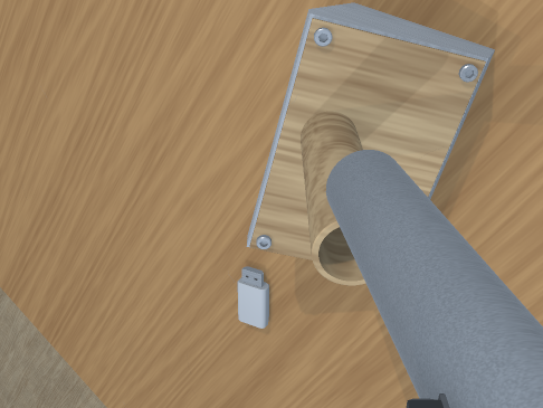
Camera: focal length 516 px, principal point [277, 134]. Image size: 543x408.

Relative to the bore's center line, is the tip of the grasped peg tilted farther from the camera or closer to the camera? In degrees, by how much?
farther, 4 degrees
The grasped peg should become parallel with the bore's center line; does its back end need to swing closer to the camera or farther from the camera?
farther
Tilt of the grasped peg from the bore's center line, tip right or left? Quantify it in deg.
left, 8 degrees
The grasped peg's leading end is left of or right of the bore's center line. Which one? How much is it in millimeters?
right, 6.6 mm
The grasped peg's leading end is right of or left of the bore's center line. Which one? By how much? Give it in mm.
right, 6.6 mm
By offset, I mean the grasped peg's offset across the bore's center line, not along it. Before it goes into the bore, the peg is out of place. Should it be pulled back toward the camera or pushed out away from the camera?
Pushed out
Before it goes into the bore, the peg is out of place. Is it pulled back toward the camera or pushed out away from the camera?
Pulled back
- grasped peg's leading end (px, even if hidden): [362, 183]
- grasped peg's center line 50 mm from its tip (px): [452, 320]
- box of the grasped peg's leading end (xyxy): [332, 154, 392, 210]
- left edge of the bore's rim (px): [319, 260]
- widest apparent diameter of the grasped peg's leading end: 62 px
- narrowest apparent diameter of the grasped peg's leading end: 54 px
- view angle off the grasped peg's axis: 29 degrees
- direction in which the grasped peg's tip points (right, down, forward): [-0.11, -0.32, 0.94]
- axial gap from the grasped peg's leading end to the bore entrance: 8.0 mm
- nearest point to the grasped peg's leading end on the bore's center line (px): [357, 272]
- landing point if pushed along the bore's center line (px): [358, 167]
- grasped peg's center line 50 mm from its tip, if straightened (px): [411, 346]
